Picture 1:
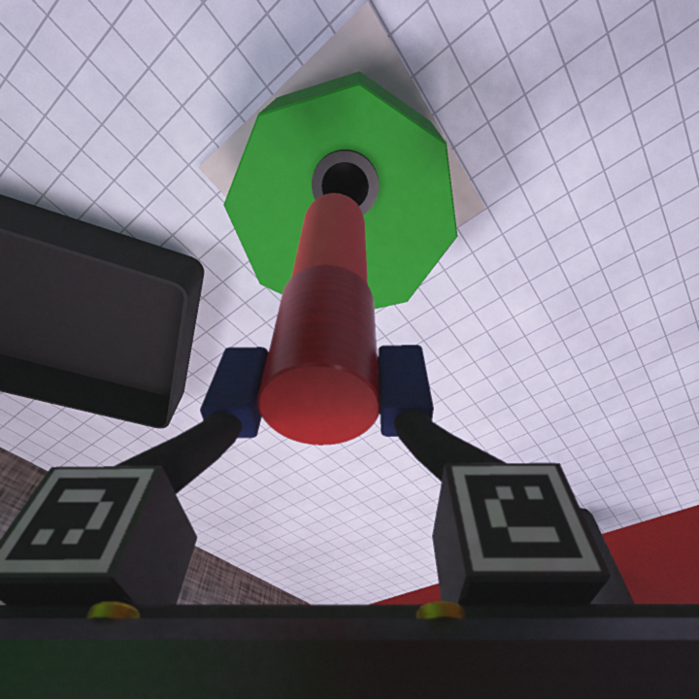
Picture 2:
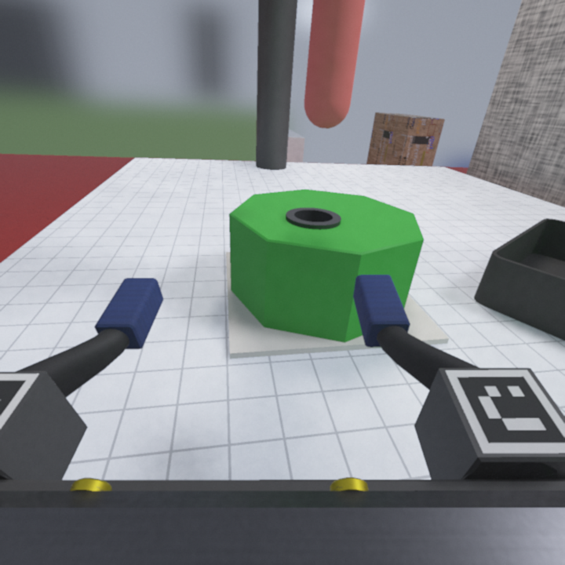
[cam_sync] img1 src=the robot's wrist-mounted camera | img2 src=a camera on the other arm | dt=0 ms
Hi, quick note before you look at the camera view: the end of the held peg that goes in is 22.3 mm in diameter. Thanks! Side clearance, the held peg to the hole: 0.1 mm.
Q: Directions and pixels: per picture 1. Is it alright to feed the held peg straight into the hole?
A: Not yet. Swing the held peg's rear end 2.8° nearer to the camera, pivoting on its tip. Move the held peg 2.8 mm to the right and 3.6 mm further from the camera. Then push it straight in.
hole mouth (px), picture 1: [345, 187]
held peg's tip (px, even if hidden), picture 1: [335, 213]
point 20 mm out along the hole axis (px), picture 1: [343, 201]
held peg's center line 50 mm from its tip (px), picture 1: [329, 283]
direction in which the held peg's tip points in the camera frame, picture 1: [0.00, -0.66, 0.75]
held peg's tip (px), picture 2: [324, 128]
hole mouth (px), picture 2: [313, 215]
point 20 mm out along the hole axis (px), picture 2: [317, 180]
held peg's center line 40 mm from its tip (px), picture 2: [335, 28]
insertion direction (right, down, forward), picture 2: [-0.06, 0.87, 0.49]
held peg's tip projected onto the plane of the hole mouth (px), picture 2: [314, 218]
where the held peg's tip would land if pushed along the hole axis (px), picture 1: [340, 178]
